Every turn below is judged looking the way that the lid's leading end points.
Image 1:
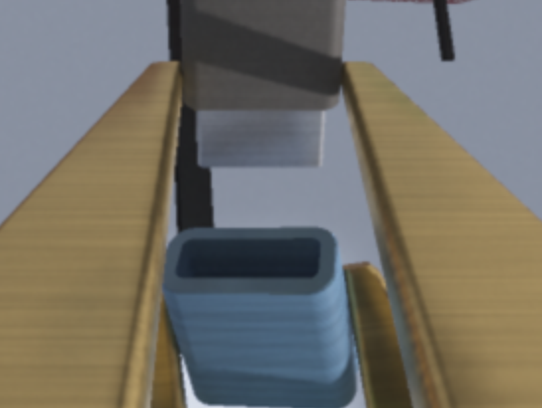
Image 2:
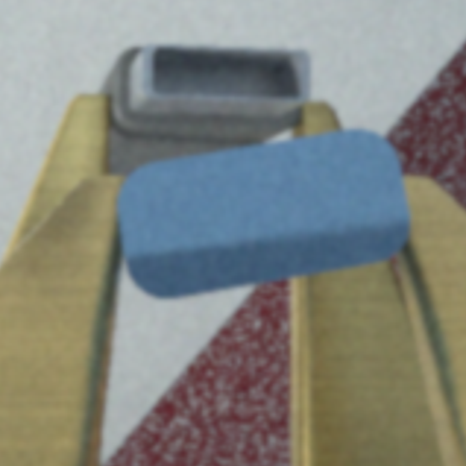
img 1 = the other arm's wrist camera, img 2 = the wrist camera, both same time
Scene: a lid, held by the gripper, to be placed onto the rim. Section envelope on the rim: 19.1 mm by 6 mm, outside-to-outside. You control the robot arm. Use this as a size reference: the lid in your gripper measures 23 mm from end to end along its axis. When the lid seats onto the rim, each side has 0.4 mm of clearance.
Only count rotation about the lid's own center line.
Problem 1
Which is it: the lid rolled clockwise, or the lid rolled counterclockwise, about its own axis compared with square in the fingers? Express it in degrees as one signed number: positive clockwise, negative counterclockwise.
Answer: -10

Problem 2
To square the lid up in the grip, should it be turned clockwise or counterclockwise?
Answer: clockwise
